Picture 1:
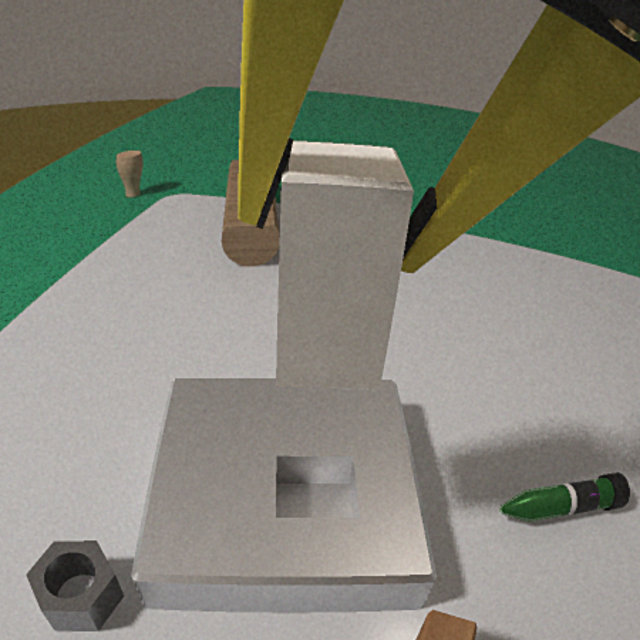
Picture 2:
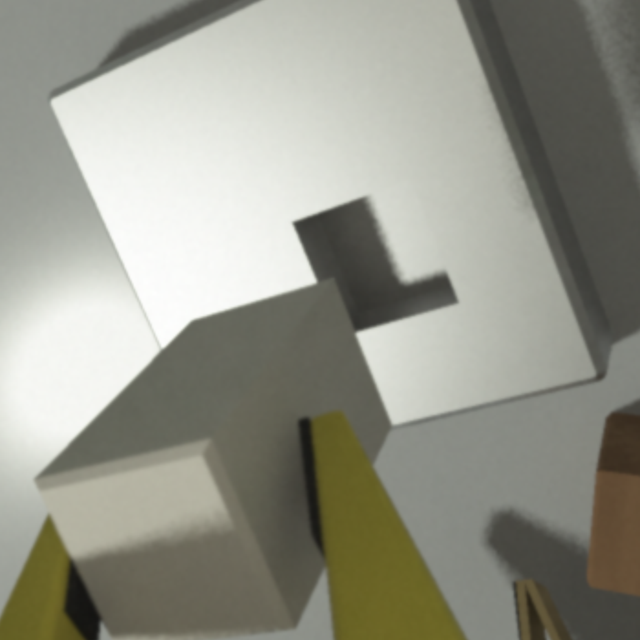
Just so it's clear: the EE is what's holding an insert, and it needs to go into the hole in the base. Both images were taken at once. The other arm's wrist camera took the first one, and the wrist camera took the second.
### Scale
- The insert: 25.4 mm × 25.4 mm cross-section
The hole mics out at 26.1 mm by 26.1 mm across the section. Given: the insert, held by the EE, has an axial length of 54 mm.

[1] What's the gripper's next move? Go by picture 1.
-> Move the insert 0.9 mm away from the camera. Then slide it straight in.
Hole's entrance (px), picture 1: (316, 485)
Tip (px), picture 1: (326, 358)
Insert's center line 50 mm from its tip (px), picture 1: (343, 176)
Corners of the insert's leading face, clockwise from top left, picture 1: (283, 331), (366, 335), (373, 390), (280, 386)
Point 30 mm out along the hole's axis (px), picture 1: (321, 417)
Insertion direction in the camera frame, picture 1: [-0.02, 0.72, 0.70]
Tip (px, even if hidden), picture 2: (292, 368)
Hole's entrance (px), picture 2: (373, 261)
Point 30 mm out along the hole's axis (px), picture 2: (329, 315)
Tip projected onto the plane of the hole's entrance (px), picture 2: (375, 266)
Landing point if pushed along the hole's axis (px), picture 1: (316, 487)
